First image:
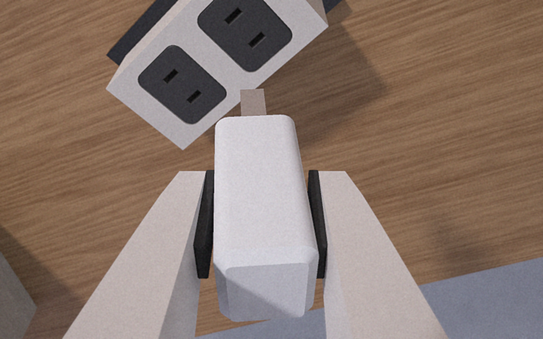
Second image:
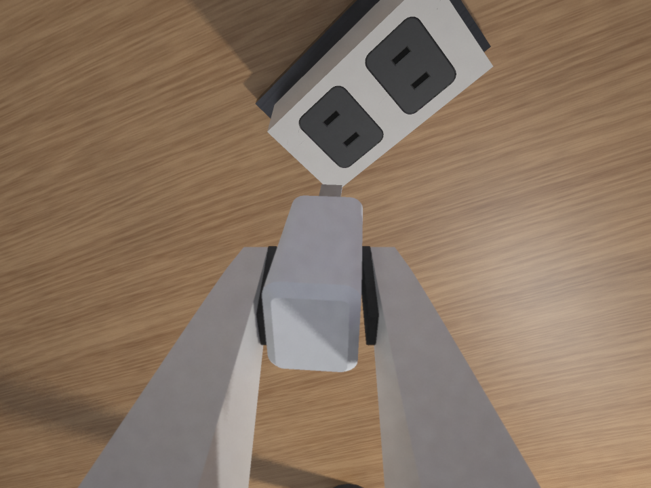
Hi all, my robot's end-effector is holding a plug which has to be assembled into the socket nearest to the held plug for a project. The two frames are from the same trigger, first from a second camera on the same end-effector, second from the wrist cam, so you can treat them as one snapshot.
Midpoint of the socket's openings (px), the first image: [245, 28]
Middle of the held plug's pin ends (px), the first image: [252, 109]
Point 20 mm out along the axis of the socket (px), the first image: [242, 49]
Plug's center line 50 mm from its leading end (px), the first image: [264, 255]
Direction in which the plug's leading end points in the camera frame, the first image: [-0.08, -0.68, 0.73]
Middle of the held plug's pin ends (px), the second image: [331, 205]
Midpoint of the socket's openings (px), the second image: [341, 129]
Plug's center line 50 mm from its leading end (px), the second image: [315, 307]
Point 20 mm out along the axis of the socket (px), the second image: [343, 149]
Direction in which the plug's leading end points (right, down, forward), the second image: [0.08, -0.52, 0.85]
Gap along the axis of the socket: 61.1 mm
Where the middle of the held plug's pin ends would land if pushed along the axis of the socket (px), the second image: [329, 128]
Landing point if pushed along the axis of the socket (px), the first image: [258, 30]

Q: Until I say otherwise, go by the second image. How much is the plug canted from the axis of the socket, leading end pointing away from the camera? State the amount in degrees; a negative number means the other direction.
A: 6

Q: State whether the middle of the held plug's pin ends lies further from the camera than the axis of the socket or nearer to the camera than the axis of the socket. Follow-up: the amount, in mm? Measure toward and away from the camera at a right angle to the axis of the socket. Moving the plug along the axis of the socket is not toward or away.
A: Nearer, 0.7 mm

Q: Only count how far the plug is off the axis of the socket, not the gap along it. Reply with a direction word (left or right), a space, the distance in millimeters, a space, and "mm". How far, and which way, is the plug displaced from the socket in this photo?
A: left 4.9 mm

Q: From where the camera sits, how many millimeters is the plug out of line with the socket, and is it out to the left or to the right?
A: 4.9 mm, to the left

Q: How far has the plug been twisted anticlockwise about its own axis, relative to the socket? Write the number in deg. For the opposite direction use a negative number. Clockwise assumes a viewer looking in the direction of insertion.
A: -43

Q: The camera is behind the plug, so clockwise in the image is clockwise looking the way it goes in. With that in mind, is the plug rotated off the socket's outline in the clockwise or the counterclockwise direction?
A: It's rotated off in the clockwise direction.

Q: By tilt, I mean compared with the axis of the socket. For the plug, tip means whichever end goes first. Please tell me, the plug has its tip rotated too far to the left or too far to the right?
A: Too far to the right.

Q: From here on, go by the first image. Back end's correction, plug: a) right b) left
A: b
